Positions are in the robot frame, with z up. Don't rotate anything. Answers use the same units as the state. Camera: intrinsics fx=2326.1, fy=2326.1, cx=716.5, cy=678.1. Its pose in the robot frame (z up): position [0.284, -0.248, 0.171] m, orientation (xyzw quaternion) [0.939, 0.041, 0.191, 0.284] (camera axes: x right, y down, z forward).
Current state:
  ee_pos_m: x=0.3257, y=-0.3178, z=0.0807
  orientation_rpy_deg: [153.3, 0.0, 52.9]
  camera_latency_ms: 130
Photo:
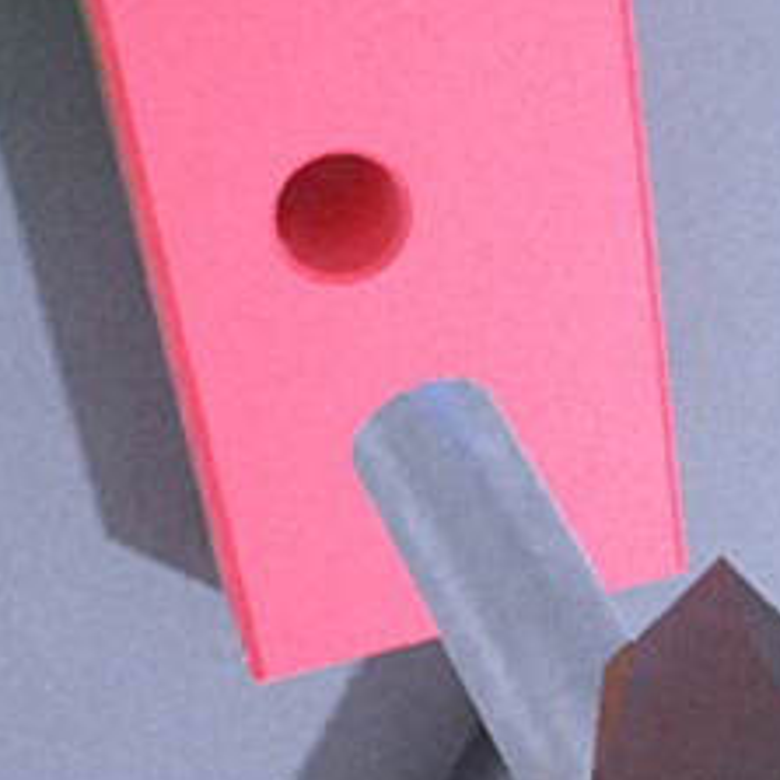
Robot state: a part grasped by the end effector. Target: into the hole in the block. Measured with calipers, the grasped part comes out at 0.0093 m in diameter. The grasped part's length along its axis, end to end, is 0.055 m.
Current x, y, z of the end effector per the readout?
x=0.3257, y=-0.3178, z=0.0807

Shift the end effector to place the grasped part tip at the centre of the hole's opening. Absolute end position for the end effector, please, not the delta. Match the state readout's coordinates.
x=0.3297, y=-0.3210, z=0.0410

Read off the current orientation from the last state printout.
[153.3, 0.0, 52.9]

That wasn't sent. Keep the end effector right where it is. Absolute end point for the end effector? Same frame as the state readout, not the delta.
x=0.3257, y=-0.3178, z=0.0807
